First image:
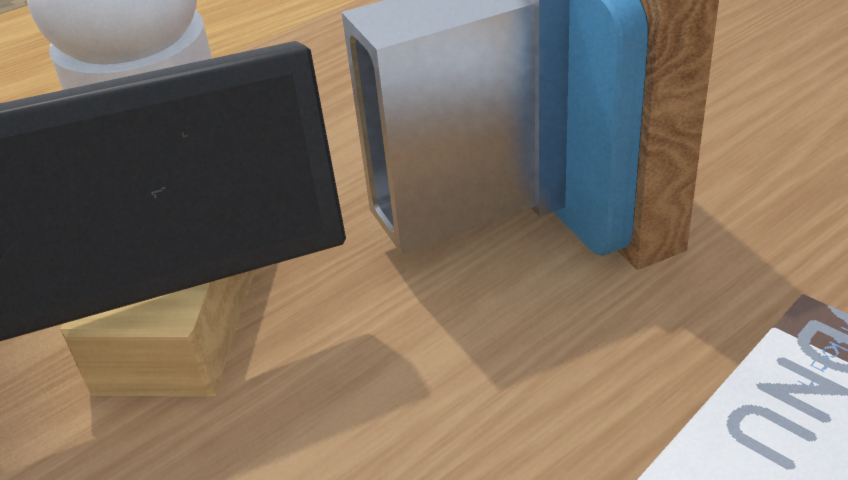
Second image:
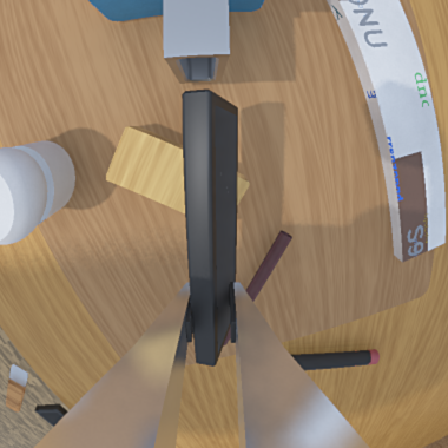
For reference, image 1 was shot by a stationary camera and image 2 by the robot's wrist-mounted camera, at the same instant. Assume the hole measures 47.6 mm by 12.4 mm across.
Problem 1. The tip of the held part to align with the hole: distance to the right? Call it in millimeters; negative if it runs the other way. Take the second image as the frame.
-6
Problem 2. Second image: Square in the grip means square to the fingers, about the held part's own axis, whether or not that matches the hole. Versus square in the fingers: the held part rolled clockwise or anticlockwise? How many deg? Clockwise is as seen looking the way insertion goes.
anticlockwise, 13.8°
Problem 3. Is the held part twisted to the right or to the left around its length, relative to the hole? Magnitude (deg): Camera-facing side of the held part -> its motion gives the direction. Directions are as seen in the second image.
left, 17.0°
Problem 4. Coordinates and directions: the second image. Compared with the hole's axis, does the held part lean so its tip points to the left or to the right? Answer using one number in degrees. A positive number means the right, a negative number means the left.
+1.4
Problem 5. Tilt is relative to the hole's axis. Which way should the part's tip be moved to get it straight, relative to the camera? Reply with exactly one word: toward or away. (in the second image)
toward
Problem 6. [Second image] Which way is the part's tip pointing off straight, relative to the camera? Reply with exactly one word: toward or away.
away
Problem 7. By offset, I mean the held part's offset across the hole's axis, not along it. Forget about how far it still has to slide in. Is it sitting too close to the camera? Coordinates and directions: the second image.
Yes
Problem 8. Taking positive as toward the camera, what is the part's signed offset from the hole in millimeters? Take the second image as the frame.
+7 mm
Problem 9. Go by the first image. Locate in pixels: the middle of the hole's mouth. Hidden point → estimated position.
(372, 138)
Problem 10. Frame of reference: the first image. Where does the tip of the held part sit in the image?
(324, 144)
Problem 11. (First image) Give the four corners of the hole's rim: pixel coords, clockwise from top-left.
(350, 35), (371, 58), (393, 233), (373, 206)
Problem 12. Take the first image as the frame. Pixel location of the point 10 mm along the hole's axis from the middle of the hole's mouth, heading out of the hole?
(332, 151)
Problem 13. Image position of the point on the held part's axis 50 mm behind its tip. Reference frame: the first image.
(90, 202)
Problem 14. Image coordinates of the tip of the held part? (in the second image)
(215, 99)
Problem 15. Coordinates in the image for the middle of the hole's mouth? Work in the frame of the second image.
(199, 71)
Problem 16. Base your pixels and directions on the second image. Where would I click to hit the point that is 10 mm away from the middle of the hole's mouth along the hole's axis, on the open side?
(199, 94)
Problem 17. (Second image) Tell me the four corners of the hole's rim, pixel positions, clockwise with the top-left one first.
(177, 59), (216, 57), (213, 80), (187, 81)
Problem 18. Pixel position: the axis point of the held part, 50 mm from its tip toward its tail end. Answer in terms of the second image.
(215, 220)
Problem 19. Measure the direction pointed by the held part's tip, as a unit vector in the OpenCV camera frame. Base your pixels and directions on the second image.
[0.00, -0.88, -0.48]
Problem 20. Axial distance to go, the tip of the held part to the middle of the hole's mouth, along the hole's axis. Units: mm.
13 mm
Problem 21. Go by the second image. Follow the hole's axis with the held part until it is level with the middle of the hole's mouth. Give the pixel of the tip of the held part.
(214, 68)
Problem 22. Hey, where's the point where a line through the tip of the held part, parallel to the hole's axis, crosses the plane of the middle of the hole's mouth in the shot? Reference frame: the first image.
(379, 126)
